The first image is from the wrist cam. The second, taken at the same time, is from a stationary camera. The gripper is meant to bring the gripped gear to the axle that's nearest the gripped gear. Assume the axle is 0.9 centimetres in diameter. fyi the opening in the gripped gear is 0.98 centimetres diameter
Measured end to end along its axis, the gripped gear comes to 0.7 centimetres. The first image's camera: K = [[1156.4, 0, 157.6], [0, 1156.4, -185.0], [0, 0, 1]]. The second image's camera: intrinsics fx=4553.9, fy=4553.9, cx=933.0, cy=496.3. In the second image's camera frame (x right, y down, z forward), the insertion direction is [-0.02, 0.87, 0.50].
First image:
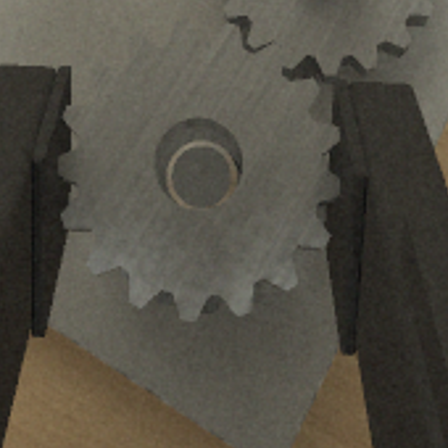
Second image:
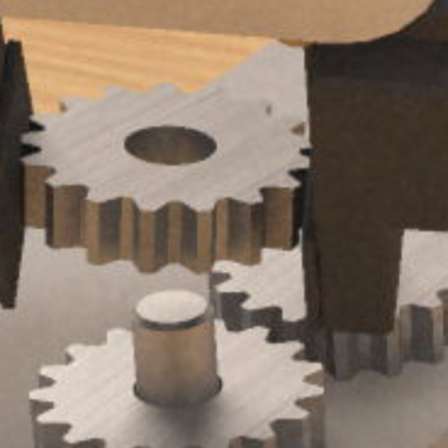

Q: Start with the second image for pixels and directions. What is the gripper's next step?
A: Tilt the gripped gear's rear end 4.8 degrees left, pivoting on its bottom. Move the gripped gear 0.5 mm left. Then push it straight on.
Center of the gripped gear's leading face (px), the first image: (198, 170)
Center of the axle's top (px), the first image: (201, 176)
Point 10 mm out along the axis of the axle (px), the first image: (194, 168)
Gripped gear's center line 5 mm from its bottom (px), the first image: (198, 165)
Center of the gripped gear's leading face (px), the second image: (169, 207)
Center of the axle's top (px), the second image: (171, 306)
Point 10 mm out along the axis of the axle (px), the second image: (165, 224)
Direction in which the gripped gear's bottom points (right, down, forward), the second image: [-0.10, 0.87, 0.49]
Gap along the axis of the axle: 12.2 mm
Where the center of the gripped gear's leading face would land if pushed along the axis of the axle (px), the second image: (176, 307)
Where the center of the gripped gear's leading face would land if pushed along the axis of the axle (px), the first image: (205, 179)
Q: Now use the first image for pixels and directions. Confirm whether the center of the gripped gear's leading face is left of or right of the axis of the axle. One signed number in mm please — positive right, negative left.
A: 0.6
